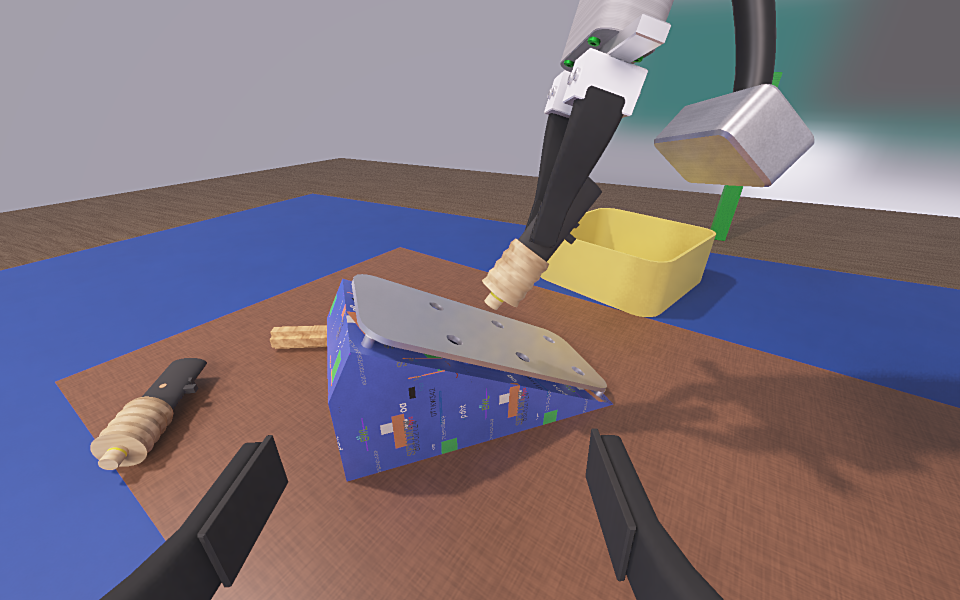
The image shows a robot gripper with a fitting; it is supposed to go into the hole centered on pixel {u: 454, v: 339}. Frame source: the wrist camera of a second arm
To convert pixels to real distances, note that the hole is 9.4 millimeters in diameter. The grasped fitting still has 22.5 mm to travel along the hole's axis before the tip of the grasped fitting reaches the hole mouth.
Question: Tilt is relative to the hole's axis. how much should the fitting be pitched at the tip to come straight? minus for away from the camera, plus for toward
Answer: -4°
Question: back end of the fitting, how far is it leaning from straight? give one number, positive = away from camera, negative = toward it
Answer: +4°
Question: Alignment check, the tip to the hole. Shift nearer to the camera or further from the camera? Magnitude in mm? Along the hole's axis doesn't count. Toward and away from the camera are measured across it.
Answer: 11.2 mm nearer
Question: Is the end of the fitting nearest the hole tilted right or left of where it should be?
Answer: left
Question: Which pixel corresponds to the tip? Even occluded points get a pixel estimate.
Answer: [490, 305]
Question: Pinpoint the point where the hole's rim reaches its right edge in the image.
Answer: [462, 344]
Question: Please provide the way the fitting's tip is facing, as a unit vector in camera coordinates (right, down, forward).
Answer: [-0.60, 0.78, 0.20]
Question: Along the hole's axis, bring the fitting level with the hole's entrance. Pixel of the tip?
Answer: [472, 339]
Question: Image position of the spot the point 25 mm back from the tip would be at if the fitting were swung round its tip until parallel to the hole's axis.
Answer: [512, 264]
